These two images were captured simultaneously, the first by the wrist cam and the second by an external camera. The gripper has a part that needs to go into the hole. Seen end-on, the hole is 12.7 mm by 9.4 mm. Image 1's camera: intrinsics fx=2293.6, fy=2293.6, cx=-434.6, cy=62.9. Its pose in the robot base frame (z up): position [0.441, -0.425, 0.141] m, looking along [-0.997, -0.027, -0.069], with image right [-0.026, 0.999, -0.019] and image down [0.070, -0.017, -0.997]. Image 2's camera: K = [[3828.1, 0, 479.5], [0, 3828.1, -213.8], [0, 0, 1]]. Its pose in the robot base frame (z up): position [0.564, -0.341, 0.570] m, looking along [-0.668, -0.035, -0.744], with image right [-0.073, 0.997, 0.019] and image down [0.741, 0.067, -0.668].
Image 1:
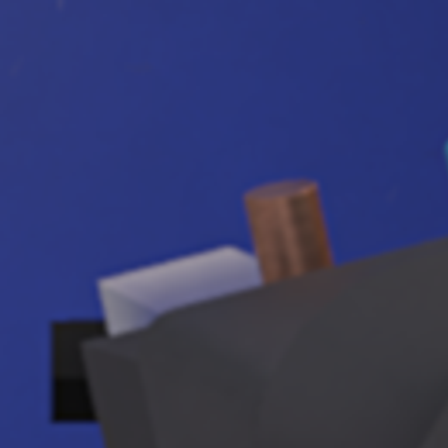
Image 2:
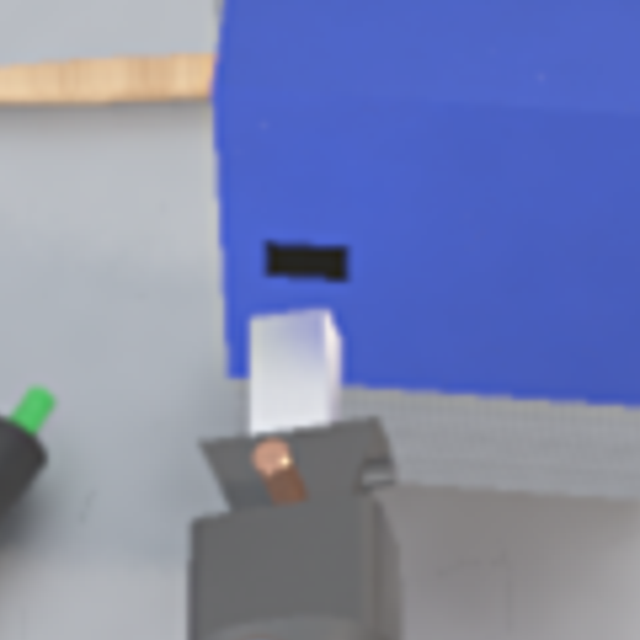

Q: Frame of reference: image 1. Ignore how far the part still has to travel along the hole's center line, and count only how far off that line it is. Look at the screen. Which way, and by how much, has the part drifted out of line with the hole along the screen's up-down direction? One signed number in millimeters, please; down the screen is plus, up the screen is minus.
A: -9 mm

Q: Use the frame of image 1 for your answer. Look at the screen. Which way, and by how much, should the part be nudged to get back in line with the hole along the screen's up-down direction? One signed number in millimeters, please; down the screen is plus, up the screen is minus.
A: +9 mm

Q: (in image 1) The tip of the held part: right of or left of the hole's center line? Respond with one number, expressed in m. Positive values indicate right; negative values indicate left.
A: 0.000

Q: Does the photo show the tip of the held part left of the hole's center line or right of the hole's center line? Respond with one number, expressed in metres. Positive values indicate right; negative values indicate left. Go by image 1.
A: 0.000

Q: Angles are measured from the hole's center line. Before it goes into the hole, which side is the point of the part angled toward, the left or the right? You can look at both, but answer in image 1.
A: It's angled toward the left.

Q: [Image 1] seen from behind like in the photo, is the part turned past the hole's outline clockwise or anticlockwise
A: anticlockwise

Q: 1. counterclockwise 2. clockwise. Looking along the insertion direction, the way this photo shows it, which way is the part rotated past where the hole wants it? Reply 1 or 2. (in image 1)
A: 1
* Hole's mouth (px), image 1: (121, 371)
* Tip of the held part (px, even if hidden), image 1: (172, 310)
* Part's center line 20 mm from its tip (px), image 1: (267, 358)
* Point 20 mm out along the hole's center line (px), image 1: (175, 422)
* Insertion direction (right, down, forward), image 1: [0.03, -0.07, 1.00]
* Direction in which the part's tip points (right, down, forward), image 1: [-0.08, -0.07, 0.99]
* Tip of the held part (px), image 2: (294, 327)
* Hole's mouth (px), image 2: (306, 261)
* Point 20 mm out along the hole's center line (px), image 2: (291, 375)
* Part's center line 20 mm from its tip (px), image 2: (295, 446)
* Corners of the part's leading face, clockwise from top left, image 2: (253, 318), (324, 308), (336, 336), (265, 346)
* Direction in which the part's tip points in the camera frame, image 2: [-0.03, -0.75, 0.67]
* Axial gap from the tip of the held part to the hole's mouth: 0.017 m
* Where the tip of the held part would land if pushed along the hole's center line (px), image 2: (307, 228)
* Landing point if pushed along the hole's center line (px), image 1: (125, 275)
